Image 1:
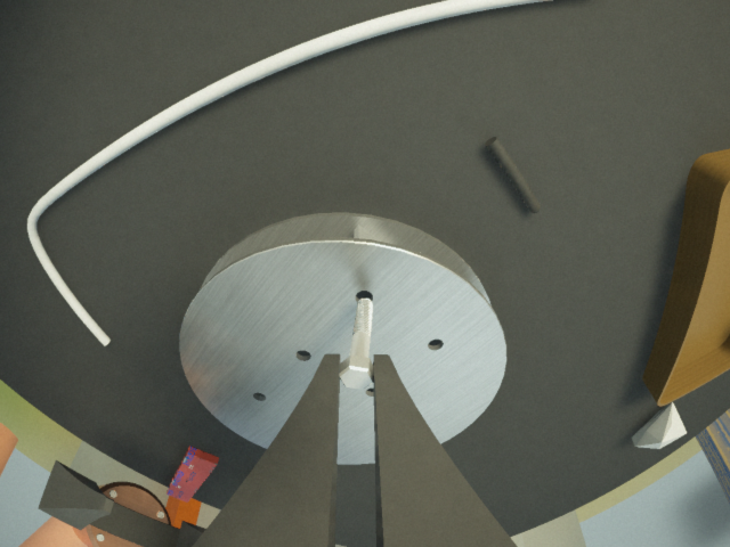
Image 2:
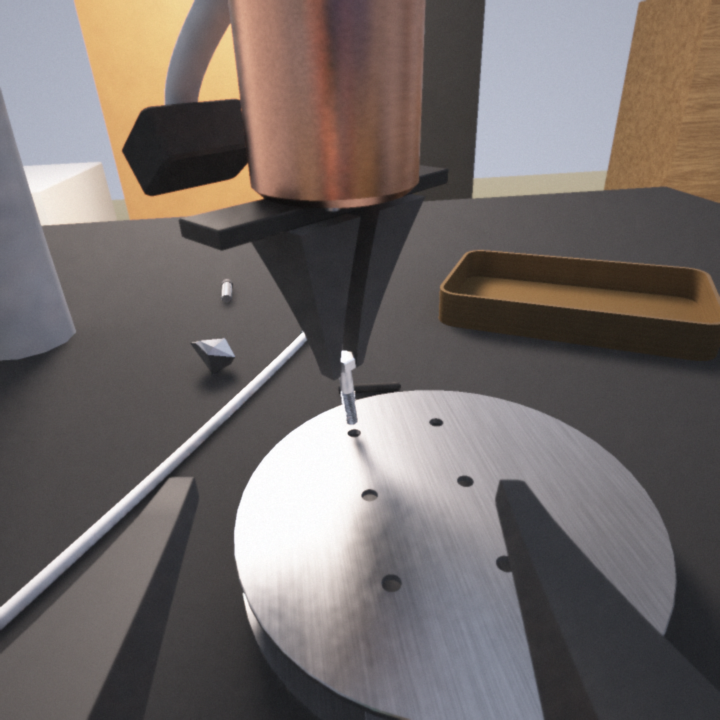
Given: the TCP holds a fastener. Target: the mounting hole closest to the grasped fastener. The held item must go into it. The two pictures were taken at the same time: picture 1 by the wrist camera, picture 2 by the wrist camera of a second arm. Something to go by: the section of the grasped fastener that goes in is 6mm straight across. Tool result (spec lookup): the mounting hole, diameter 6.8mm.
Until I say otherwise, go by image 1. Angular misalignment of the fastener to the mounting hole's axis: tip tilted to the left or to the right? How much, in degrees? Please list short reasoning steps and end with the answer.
Tip at (365, 304)
30 mm back along its center line: (357, 365)
If it were straight, that would be at (366, 366)
The difference has a component of 8.2 px to the left
At about 3.38 px/mm, that's 8.2 / 3.38 = 2.4 mm
Its rear end leans asin(2.4 / 30) = 5° that way, so its tip points to the right
=> 5° right
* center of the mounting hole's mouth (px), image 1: (364, 297)
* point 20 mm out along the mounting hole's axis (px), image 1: (364, 333)
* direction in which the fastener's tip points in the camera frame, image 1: [0.07, -0.53, 0.85]
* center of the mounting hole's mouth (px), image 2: (354, 433)
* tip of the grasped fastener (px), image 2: (351, 421)
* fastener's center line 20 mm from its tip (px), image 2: (346, 386)
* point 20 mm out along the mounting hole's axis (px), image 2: (352, 397)
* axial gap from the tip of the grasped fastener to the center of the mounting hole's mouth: 5.7 mm
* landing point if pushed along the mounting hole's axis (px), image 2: (352, 431)
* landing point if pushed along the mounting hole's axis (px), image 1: (365, 295)
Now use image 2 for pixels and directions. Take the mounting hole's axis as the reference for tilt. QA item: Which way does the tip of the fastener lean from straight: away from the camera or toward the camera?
The tip leans 3° away from the camera.
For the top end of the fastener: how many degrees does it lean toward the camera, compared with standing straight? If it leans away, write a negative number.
+3°
